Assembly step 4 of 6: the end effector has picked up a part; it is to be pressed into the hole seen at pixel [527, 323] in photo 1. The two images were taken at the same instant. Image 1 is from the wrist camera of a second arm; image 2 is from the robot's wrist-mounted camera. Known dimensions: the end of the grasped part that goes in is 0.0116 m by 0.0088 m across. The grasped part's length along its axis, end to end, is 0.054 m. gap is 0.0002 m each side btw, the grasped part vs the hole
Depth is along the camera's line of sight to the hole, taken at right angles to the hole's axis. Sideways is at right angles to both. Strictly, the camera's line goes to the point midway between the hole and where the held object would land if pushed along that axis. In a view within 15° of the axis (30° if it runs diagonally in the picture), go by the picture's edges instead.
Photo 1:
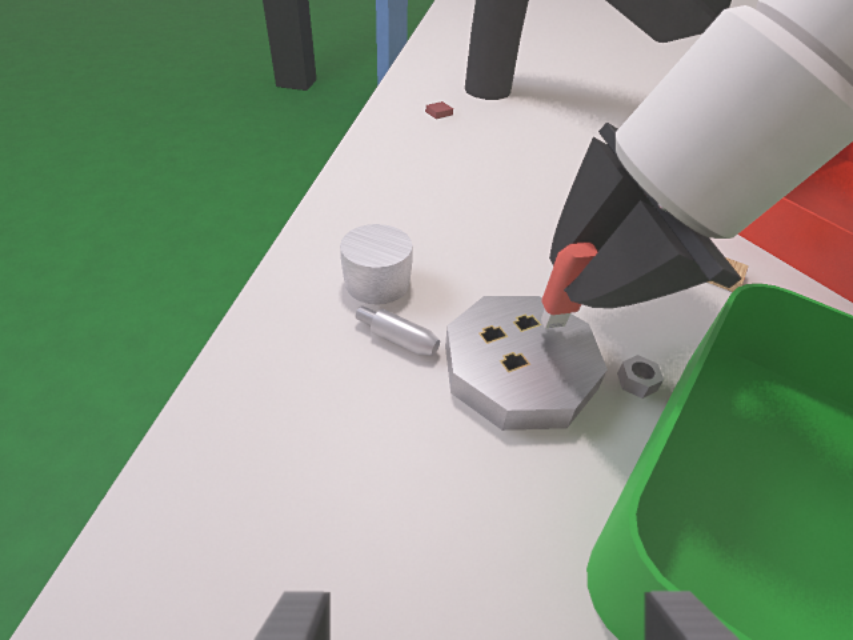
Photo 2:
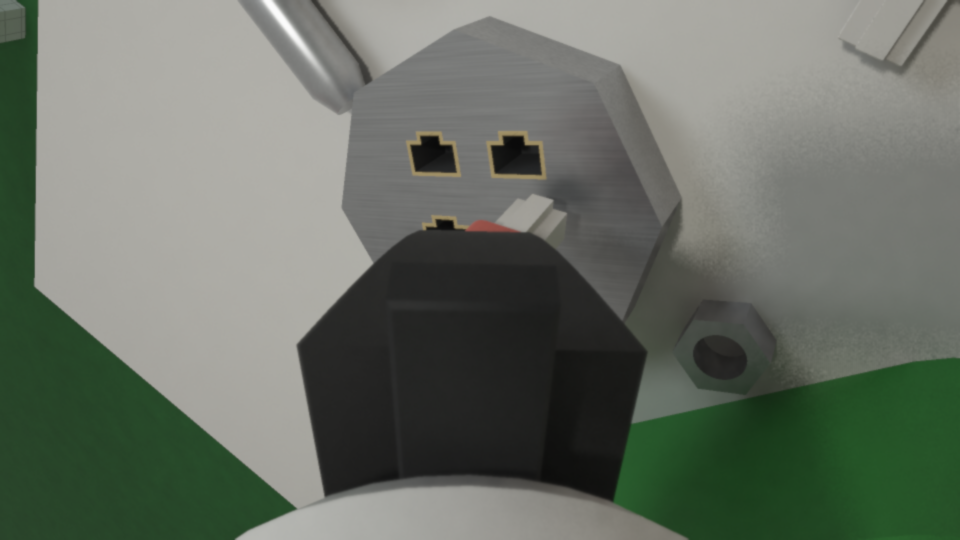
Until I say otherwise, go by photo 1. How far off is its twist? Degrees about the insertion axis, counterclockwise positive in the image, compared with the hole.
-14
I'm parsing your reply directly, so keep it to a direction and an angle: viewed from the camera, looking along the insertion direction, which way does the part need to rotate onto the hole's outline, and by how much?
counterclockwise 14°
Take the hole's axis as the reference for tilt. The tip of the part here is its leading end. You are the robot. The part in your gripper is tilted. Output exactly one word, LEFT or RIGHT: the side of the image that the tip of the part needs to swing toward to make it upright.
RIGHT
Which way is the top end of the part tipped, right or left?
It's tipped right.
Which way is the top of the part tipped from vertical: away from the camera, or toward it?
toward
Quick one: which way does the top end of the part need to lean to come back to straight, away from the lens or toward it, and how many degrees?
Away from the lens, 5°
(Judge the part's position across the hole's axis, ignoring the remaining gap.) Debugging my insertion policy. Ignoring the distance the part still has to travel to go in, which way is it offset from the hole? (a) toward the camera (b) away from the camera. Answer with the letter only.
a
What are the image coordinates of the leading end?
(552, 323)
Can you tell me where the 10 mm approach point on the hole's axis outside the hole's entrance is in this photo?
(530, 310)
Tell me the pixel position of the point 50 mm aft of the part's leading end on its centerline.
(580, 255)
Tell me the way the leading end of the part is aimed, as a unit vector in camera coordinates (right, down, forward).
[-0.07, 0.63, 0.77]
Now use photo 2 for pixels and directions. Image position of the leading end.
(541, 217)
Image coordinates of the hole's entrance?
(516, 159)
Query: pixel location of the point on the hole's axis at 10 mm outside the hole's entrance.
(496, 175)
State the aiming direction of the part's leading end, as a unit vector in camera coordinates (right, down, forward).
[0.47, -0.53, 0.70]
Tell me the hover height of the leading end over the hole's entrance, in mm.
7 mm
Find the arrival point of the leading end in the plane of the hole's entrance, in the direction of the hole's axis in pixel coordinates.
(553, 205)
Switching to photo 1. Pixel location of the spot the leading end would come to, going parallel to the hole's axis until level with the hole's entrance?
(550, 332)
